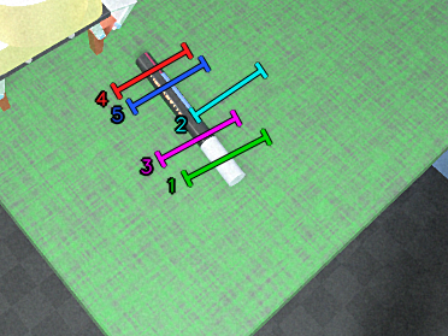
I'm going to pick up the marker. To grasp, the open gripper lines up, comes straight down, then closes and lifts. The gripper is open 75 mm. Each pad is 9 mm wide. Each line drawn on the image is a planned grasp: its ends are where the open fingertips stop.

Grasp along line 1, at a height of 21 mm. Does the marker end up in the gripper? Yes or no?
No
